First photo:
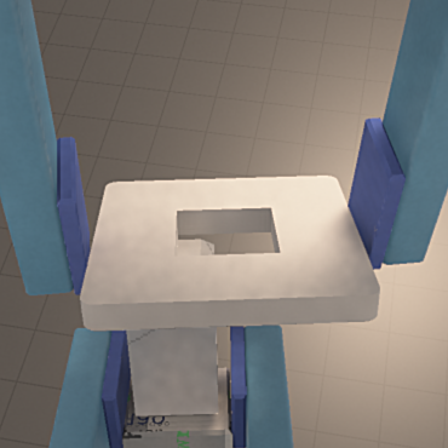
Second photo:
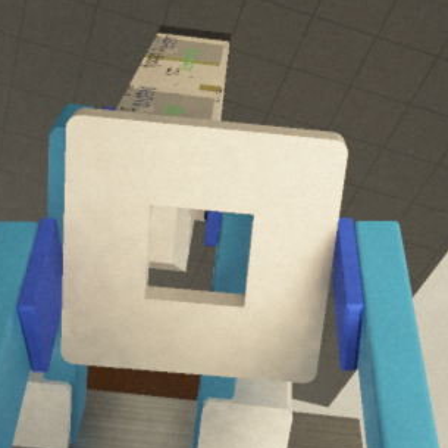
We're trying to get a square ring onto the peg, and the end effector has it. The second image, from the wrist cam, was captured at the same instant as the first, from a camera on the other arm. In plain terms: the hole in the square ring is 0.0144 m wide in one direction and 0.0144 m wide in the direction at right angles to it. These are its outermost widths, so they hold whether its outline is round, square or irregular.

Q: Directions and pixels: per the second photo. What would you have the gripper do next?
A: Move the square ring 8 mm left. Then guide it straight on.

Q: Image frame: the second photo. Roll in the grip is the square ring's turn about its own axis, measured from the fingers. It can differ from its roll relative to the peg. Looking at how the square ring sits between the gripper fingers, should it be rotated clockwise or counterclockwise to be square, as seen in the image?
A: Counterclockwise

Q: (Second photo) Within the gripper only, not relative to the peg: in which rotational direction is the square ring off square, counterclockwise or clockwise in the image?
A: Clockwise

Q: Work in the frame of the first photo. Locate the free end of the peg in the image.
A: [169, 254]

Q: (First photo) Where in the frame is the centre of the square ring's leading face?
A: [226, 256]

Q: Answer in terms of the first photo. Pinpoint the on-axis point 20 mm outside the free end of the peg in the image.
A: [161, 122]

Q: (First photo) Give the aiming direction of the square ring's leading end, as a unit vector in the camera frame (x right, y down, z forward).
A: [0.01, 0.84, 0.55]

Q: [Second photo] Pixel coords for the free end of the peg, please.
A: [142, 231]

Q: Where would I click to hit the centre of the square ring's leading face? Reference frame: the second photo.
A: [200, 245]

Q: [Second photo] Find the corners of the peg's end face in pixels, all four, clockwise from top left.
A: [112, 197], [177, 205], [172, 263], [109, 256]

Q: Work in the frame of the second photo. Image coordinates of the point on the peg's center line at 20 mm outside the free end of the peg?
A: [124, 292]

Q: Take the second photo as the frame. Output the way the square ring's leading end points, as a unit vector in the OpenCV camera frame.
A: [-0.02, -0.37, 0.93]

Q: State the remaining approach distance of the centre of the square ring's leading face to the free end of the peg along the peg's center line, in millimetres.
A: 0 mm

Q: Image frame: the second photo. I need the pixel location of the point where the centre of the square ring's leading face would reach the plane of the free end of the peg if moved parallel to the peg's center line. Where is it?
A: [200, 245]

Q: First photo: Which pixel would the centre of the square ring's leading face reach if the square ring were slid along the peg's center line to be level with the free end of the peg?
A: [226, 256]
